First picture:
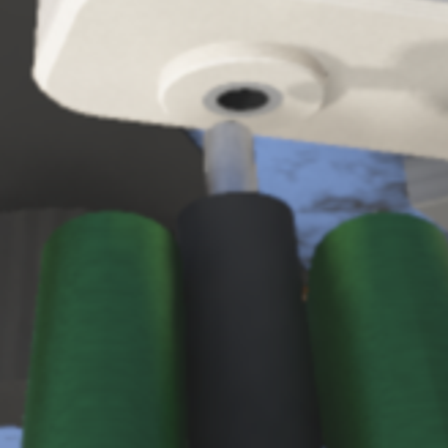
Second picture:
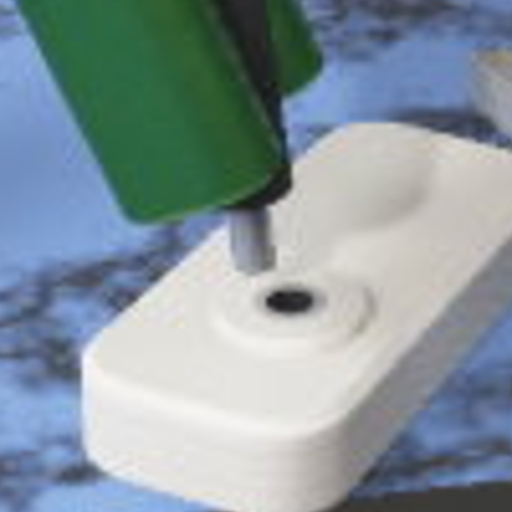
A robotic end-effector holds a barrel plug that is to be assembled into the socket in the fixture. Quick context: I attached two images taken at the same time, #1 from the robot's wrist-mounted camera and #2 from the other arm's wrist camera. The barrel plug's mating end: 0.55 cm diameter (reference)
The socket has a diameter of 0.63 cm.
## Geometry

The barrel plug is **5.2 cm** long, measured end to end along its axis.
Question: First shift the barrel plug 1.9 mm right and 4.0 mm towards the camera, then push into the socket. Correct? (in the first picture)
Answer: Not yet. That move goes the wrong way. Swing the barrel plug's tail end 2° left and 8° away from the camera, pivoting on its leading end. Move the barrel plug 1.9 mm right and 4.0 mm away from the camera. Then guide it straight in.
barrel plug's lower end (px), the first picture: [227, 129]
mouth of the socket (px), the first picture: [242, 99]
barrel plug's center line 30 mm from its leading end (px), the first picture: [251, 409]
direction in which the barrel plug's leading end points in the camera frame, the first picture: [-0.03, -0.74, 0.67]
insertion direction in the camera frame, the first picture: [0.00, -0.83, 0.56]
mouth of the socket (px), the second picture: [290, 301]
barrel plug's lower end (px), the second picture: [256, 269]
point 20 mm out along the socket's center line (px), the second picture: [290, 162]
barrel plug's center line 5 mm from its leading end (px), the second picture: [250, 233]
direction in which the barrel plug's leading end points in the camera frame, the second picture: [0.10, 0.91, 0.41]
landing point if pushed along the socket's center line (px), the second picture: [256, 307]
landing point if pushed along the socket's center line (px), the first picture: [225, 84]
